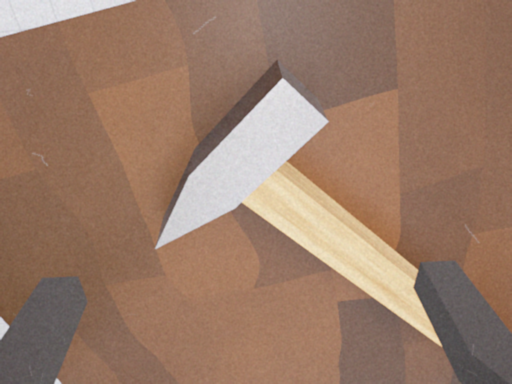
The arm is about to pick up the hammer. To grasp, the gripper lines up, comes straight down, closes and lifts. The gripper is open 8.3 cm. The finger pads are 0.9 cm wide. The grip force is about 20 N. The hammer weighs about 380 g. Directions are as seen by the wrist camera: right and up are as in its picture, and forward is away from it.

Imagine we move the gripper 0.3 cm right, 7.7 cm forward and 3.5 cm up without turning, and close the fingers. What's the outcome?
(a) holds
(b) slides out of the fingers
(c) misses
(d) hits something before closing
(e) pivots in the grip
a
